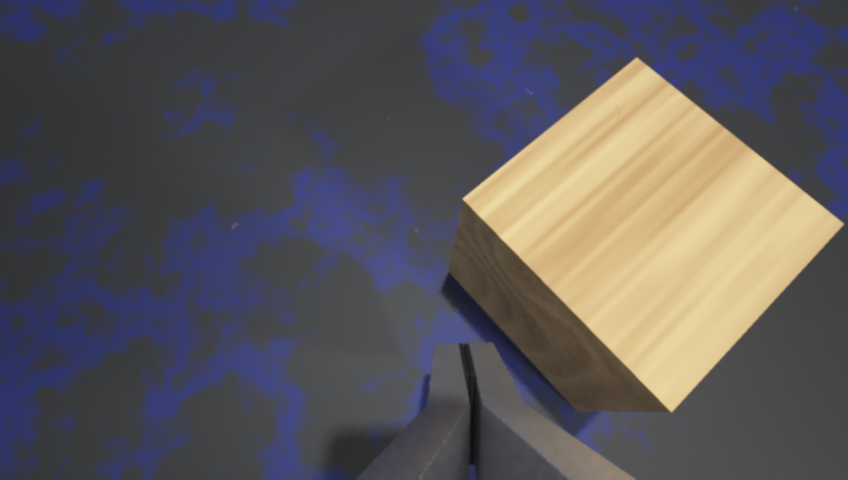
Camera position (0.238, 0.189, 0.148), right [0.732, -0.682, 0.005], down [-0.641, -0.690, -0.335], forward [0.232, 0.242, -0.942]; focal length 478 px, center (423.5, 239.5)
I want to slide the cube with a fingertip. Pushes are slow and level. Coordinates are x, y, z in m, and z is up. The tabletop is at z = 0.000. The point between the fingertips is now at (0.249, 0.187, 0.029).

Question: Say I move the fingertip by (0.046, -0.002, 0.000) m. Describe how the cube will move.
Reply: It slides along with almost no turn.
